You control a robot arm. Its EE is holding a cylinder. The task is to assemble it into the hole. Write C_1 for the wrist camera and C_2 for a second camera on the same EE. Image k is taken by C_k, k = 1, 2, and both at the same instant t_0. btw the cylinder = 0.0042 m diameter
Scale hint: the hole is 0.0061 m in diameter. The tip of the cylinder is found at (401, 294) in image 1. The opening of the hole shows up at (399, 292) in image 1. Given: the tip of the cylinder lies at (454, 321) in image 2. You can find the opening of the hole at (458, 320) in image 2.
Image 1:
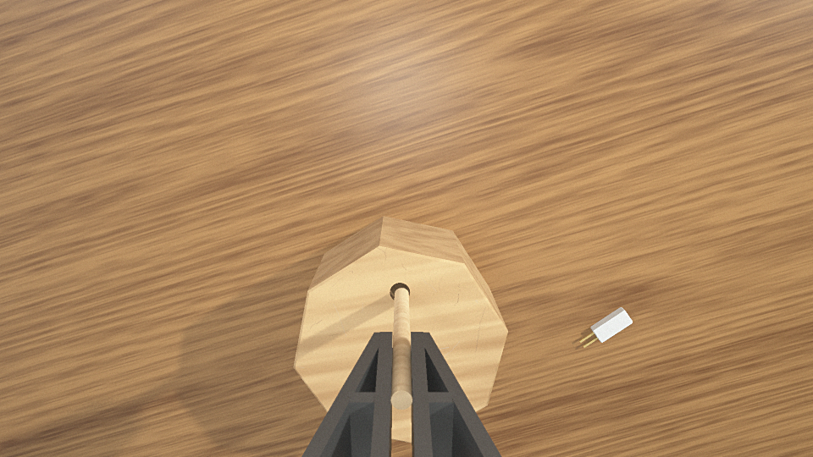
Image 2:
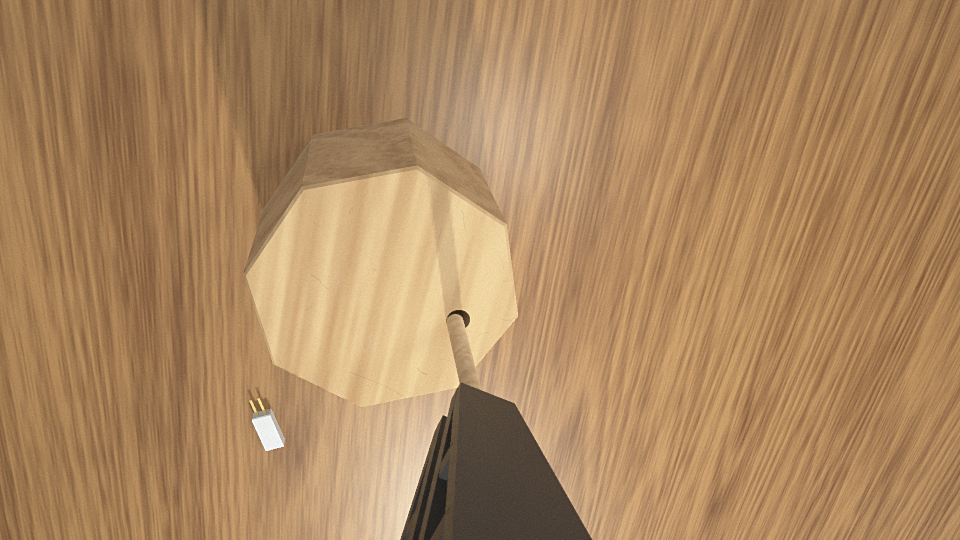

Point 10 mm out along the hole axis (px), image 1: (399, 304)
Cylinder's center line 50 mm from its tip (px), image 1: (401, 374)
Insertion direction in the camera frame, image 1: [0.00, -0.24, 0.97]
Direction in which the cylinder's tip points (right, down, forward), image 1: [0.00, -0.24, 0.97]
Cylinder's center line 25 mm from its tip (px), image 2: (469, 381)
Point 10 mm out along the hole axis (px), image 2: (463, 342)
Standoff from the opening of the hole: 0 mm
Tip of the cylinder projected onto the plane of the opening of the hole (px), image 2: (454, 321)
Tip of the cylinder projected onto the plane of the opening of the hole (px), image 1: (401, 294)
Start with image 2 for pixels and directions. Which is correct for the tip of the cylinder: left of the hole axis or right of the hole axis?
Left
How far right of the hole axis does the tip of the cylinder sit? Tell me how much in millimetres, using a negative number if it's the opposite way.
-1
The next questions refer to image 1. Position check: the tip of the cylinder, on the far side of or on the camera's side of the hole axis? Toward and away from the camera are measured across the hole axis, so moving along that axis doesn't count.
Far side
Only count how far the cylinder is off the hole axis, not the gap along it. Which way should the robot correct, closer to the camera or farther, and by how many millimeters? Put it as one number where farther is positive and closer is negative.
-1 mm
